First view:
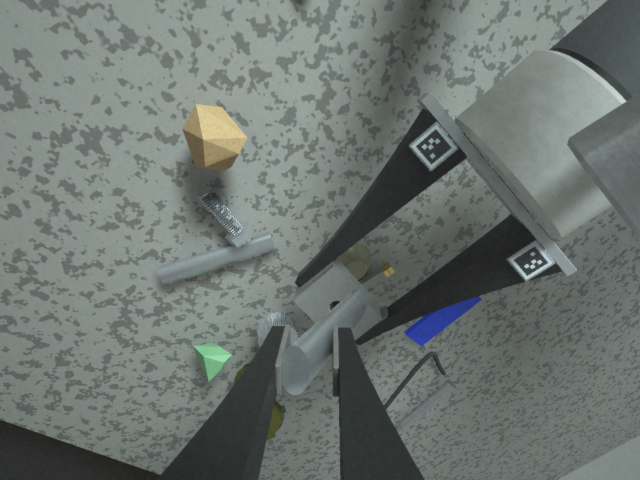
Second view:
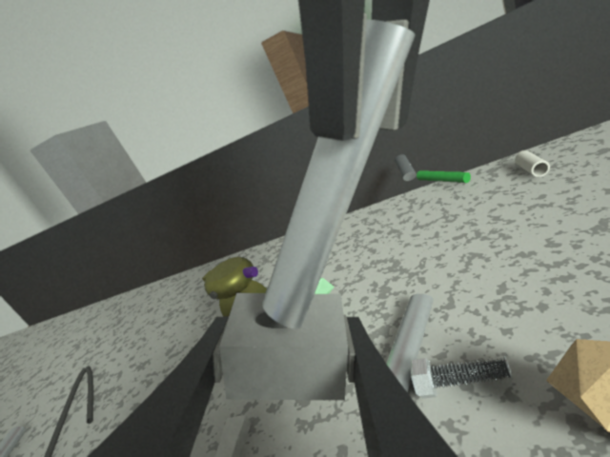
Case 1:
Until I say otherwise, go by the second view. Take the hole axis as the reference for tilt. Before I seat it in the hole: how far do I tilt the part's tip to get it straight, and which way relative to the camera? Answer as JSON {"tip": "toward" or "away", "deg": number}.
{"tip": "away", "deg": 4}
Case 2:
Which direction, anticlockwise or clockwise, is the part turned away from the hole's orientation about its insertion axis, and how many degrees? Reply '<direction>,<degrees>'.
clockwise,43
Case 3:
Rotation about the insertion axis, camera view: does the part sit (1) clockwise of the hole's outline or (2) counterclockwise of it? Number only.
1
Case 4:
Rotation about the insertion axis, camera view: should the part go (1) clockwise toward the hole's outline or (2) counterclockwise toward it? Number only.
2
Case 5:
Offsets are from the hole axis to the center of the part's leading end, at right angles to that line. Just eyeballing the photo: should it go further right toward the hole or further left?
It should go further left.
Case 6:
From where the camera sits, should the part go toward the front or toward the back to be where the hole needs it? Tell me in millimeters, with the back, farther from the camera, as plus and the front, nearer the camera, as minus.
+13.9 mm
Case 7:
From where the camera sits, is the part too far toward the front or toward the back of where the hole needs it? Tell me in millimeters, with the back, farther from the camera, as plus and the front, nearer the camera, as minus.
-13.9 mm
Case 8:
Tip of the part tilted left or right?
Left
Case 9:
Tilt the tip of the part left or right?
Right
